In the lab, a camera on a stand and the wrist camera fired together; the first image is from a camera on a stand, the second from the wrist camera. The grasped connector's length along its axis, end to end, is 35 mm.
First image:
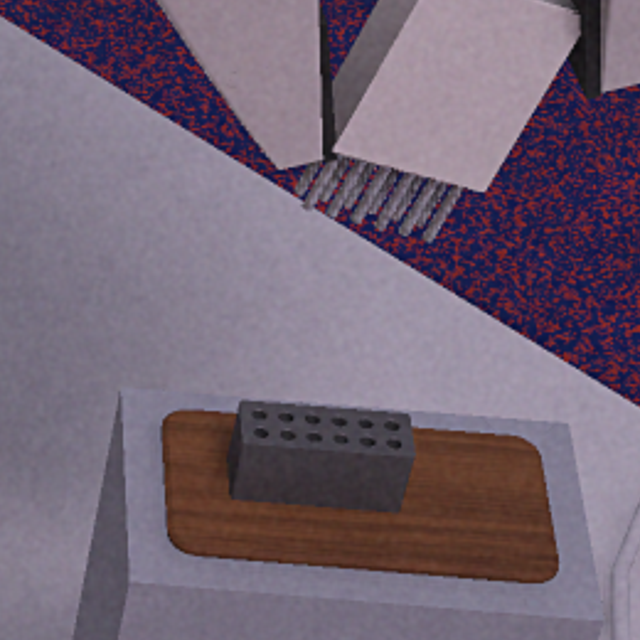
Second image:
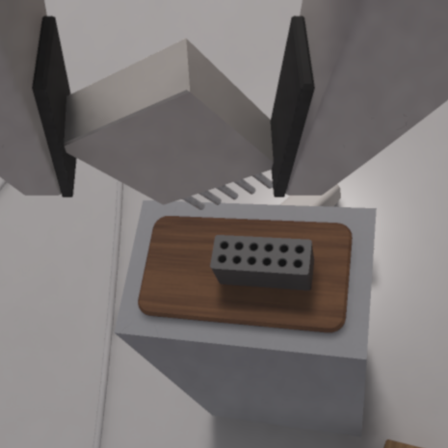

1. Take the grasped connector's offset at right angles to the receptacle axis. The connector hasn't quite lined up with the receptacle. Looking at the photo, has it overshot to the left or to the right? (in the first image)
It has overshot to the left.

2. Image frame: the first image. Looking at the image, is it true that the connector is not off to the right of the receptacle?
Yes

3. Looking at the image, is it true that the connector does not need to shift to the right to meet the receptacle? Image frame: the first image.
No

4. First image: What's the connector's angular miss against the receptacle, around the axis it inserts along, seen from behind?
11.0 degrees counterclockwise

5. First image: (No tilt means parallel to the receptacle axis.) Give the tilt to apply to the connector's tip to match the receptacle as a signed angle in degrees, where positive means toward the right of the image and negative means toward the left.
+15.1°

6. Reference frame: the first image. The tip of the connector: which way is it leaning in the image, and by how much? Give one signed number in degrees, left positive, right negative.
15.1°

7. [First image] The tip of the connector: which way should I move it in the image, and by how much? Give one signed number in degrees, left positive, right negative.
-15.1°

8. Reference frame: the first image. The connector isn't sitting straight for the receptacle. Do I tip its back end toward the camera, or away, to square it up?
Toward

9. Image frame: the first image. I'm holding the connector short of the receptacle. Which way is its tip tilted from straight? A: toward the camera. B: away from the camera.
A

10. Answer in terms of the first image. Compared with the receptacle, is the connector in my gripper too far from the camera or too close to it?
It's too far from the camera.

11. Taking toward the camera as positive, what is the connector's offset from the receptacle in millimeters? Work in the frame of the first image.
-1 mm
